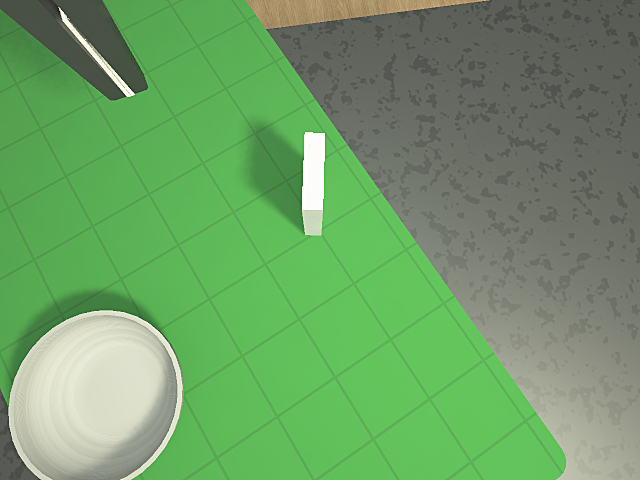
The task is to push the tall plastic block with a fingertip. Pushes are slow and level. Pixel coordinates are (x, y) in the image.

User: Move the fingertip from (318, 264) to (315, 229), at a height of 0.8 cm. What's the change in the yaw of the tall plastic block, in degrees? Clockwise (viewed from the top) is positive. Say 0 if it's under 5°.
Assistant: 0
